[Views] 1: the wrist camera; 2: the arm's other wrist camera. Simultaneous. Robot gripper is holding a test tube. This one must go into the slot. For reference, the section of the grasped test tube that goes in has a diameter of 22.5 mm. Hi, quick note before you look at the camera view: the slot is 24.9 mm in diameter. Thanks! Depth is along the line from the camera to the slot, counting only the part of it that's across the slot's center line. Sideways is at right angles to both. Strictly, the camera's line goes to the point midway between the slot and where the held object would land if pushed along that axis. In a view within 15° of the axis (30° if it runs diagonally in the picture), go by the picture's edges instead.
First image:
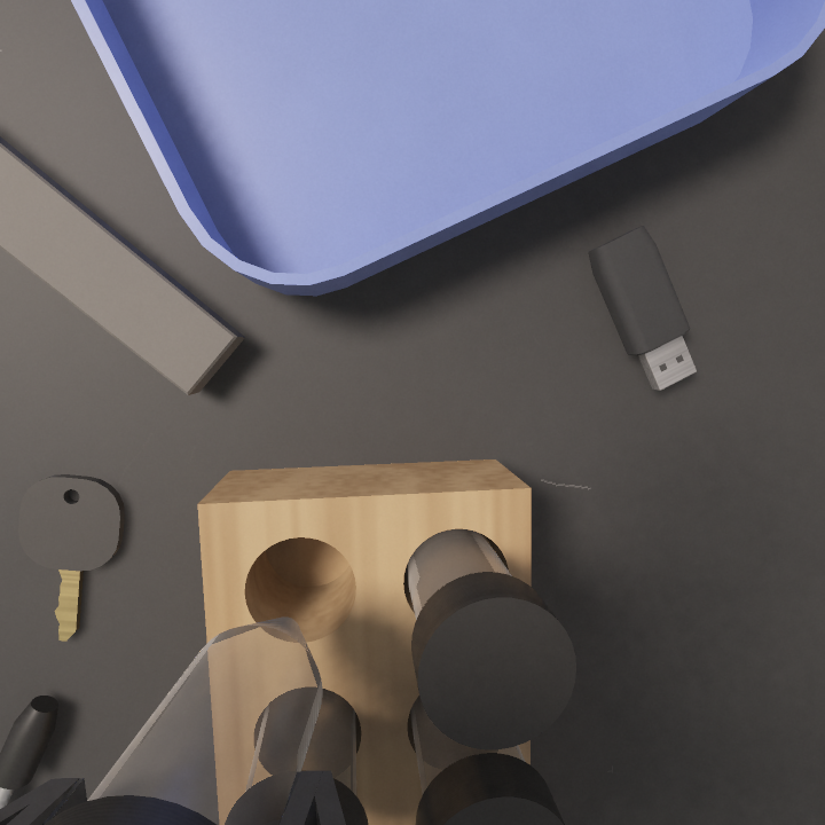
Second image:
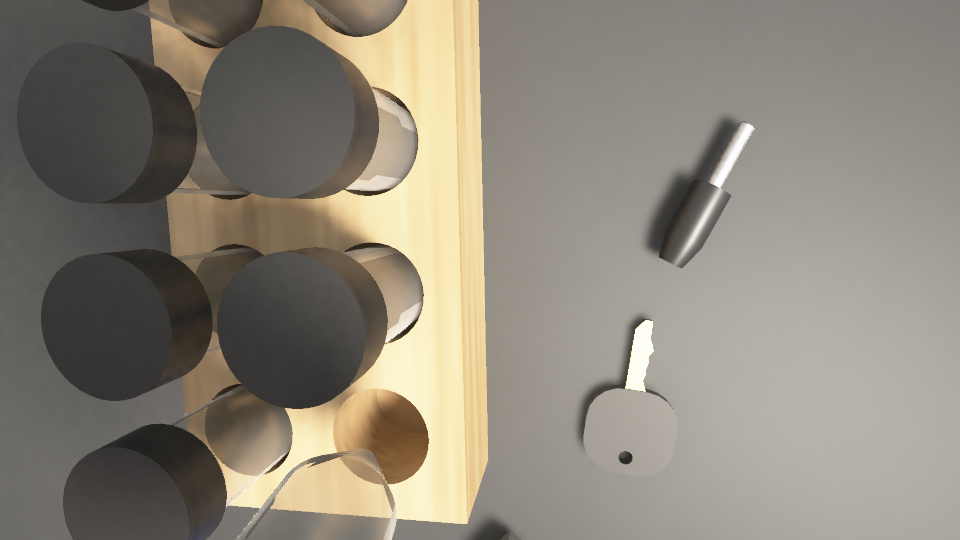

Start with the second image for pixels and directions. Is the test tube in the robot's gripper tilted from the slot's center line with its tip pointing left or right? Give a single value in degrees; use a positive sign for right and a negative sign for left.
-6
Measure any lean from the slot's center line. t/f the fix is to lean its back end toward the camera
false
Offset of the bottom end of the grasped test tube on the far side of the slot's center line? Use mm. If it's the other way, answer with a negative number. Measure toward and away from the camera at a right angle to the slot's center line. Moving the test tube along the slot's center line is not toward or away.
-2
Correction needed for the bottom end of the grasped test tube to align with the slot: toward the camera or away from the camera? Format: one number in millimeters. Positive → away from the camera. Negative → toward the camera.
2
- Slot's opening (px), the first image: [301, 590]
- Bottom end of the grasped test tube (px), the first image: [285, 630]
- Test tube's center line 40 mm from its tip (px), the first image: [210, 777]
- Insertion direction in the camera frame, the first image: [-0.10, -0.12, 0.99]
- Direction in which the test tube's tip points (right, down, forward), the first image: [0.03, -0.12, 0.99]
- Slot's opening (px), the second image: [380, 437]
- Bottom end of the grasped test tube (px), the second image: [363, 460]
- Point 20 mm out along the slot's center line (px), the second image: [346, 477]
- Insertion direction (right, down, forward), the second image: [0.17, -0.12, 0.98]
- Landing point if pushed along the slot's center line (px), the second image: [386, 431]
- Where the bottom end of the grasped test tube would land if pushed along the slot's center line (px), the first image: [293, 597]
